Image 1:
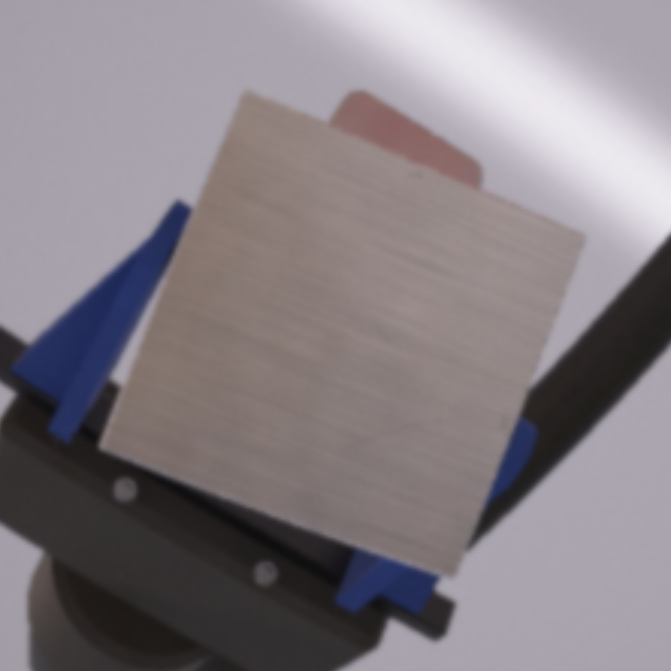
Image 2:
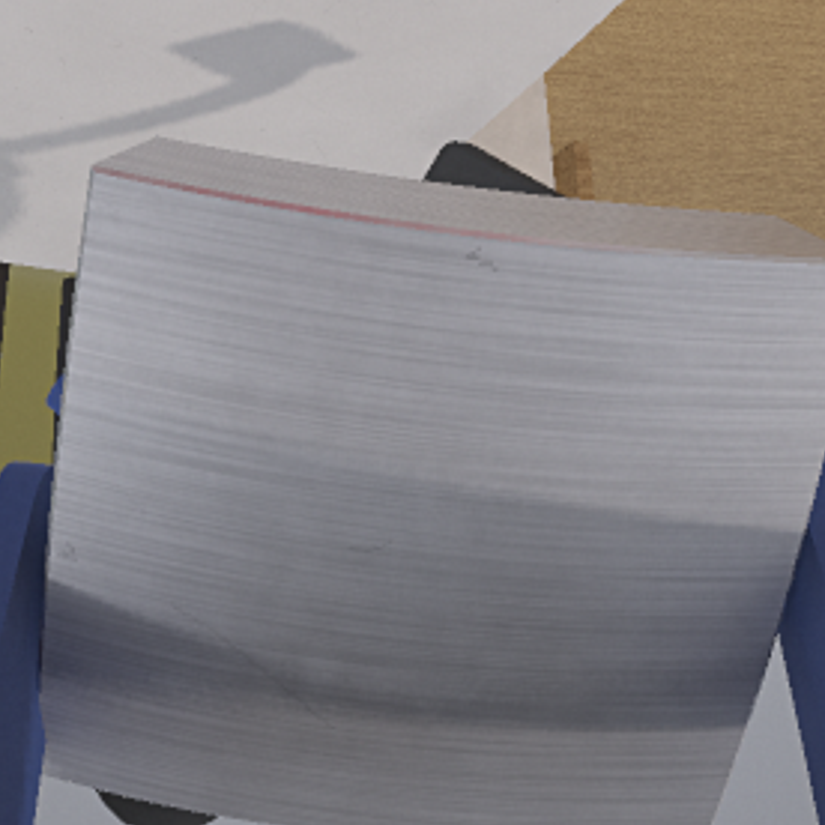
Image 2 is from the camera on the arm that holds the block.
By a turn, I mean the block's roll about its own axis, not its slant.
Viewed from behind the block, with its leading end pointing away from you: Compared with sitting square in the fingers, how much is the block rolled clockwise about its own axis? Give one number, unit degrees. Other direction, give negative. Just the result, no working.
+10

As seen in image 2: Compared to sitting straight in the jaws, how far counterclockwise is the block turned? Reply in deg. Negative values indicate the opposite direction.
-10
